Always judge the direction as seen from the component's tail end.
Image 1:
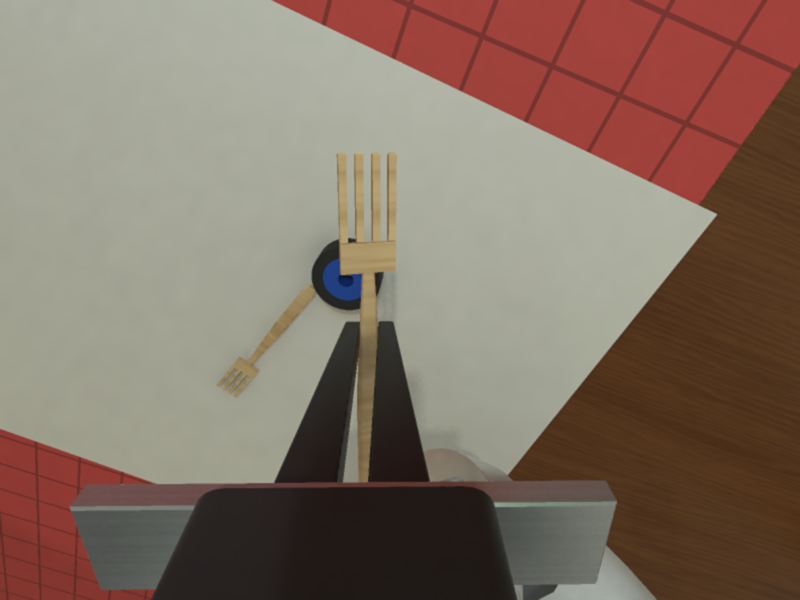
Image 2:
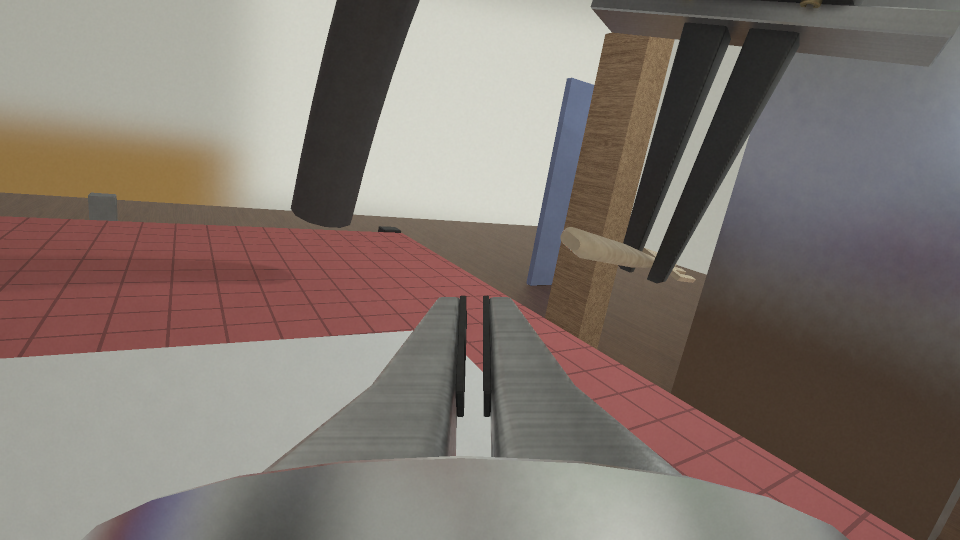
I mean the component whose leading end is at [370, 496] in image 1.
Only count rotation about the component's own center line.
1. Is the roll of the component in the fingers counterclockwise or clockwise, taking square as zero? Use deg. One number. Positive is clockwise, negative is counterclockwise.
-18
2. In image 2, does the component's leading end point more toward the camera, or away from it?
toward
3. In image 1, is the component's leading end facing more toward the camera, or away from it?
away
